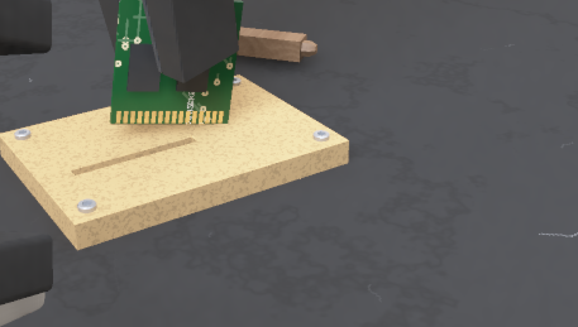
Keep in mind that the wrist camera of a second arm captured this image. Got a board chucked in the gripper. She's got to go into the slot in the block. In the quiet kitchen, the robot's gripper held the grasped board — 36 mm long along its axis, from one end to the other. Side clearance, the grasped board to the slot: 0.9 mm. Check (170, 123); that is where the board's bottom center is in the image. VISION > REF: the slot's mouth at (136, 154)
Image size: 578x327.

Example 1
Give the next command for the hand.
Swing the board's tail end 8 degrees to the left and 6 degrees nearer to the camera, pivoting on its bottom. Roll it 11 degrees anticlockwise, as seen from its tail end. Shift the board 10 mm to the left and 12 mm nearer to the camera. Then guide it straight in.
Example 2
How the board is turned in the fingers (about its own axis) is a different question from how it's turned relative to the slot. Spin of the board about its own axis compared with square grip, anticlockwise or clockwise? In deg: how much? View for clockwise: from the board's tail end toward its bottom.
clockwise, 22 degrees
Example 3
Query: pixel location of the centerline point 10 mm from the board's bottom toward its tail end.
(173, 89)
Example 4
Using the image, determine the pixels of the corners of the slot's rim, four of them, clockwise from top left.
(70, 169), (191, 136), (197, 140), (75, 174)
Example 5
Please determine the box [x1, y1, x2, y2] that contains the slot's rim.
[70, 136, 197, 174]
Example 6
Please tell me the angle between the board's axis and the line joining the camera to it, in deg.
71 degrees
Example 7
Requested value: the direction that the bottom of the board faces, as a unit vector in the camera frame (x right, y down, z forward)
[-0.12, 0.94, 0.32]
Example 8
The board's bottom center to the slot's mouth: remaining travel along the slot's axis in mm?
3 mm
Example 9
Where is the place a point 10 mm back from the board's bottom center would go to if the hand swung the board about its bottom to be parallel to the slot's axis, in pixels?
(168, 90)
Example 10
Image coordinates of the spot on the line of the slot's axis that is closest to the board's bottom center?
(135, 144)
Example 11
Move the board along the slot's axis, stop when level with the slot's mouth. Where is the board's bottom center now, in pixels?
(170, 133)
